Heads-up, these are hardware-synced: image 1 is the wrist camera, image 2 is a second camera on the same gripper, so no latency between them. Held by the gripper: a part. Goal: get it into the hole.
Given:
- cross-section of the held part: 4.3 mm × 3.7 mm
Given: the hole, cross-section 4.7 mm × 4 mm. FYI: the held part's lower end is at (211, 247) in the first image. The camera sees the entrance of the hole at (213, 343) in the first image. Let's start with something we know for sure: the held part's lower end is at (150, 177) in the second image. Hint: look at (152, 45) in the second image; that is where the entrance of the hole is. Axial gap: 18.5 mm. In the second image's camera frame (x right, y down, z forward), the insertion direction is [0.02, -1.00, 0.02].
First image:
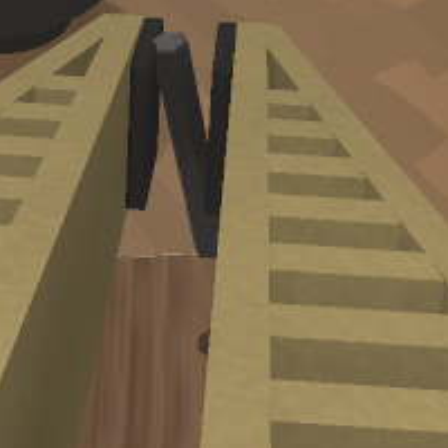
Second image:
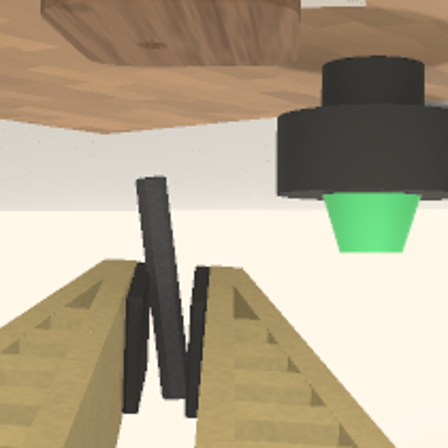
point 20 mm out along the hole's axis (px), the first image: (211, 238)
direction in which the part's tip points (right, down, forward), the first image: [0.13, 0.83, 0.54]
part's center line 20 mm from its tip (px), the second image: (167, 319)
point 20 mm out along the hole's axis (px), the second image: (150, 187)
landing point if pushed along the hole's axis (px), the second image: (152, 45)
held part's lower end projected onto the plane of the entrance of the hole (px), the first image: (213, 344)
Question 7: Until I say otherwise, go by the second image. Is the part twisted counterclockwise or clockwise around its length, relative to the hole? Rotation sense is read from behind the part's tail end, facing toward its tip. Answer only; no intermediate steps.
counterclockwise
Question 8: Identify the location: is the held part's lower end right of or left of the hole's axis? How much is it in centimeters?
0.00 cm
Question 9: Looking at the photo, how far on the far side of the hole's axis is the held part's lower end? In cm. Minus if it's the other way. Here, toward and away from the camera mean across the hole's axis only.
-0.01
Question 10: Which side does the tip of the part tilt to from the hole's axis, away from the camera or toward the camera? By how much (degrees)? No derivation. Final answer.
2° toward
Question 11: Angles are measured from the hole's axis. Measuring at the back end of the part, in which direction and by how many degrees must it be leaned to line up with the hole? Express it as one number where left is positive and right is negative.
+8°
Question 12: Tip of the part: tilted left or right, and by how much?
Left by 8°
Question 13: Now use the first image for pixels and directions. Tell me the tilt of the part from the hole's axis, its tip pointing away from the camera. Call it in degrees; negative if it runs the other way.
-3
